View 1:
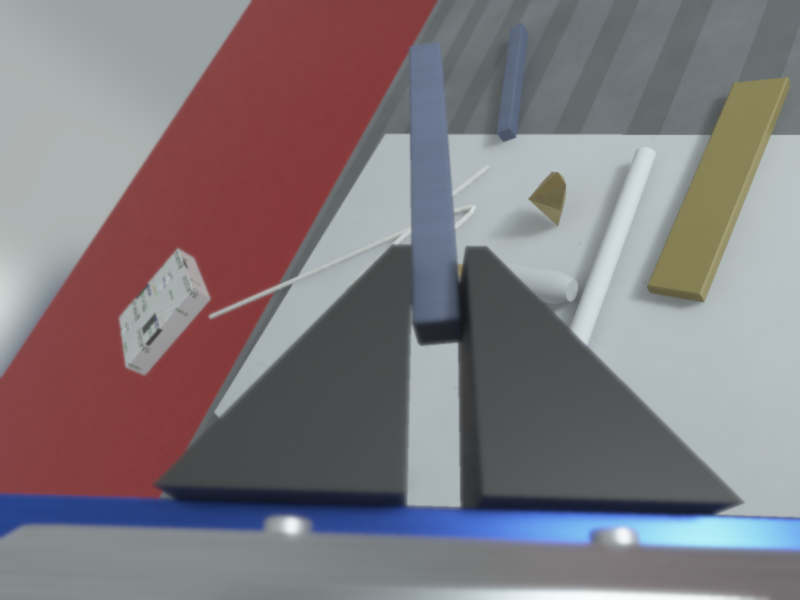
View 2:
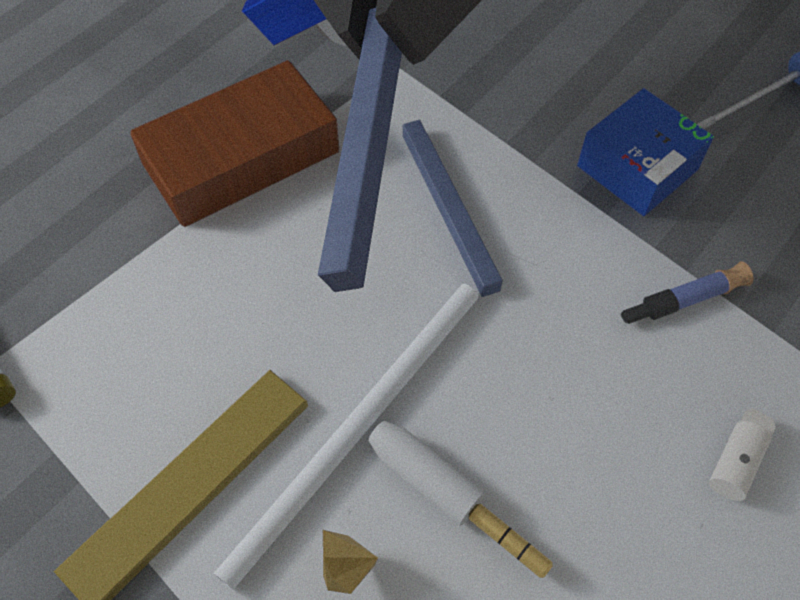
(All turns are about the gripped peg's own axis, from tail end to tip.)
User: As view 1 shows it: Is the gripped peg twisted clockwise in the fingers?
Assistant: No

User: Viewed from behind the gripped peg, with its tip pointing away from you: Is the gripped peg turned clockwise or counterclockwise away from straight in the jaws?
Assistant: Counterclockwise

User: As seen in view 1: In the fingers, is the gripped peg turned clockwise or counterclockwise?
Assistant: Counterclockwise

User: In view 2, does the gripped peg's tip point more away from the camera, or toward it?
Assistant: Toward

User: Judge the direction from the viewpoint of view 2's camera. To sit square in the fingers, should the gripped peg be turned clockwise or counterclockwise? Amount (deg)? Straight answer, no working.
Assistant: Counterclockwise, 10°
